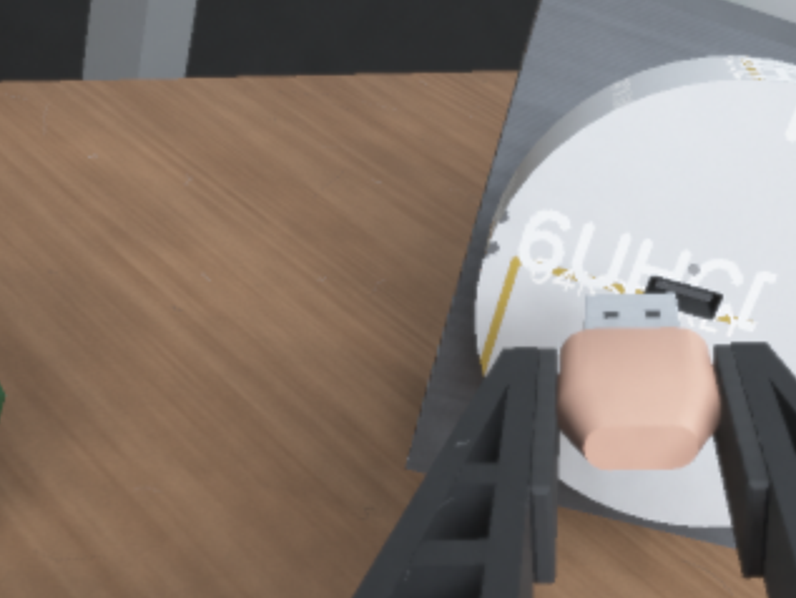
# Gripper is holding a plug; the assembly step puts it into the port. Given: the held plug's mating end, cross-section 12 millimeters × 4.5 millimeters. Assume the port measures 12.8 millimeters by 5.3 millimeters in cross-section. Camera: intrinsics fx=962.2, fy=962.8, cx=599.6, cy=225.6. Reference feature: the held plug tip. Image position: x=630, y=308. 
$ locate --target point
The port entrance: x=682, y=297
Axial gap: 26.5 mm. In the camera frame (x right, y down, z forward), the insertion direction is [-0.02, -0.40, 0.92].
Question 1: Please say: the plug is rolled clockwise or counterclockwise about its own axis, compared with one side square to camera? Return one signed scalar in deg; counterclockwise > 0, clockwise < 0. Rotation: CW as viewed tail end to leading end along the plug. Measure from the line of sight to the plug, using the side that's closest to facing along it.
-4.0

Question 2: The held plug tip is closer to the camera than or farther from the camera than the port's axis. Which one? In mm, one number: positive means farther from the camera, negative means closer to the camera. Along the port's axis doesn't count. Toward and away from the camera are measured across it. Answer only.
-14

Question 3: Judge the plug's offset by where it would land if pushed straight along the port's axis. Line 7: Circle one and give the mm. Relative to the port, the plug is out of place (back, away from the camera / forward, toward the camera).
Forward, toward the camera, 14 mm

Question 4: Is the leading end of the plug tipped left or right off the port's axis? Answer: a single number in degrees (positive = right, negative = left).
+0.6

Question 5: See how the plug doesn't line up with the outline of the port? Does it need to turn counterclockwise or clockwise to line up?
clockwise

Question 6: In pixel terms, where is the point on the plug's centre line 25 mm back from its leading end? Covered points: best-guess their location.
x=639, y=419

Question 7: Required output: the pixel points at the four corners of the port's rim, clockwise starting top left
x=650, y=273, x=724, y=294, x=713, y=321, x=640, y=301

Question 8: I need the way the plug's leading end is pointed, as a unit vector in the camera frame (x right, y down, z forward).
[-0.01, -0.41, 0.91]

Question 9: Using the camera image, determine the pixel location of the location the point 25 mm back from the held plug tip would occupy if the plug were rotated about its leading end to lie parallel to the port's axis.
x=641, y=416

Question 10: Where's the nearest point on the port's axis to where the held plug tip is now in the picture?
x=701, y=387

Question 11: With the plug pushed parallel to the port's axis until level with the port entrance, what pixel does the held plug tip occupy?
x=621, y=228
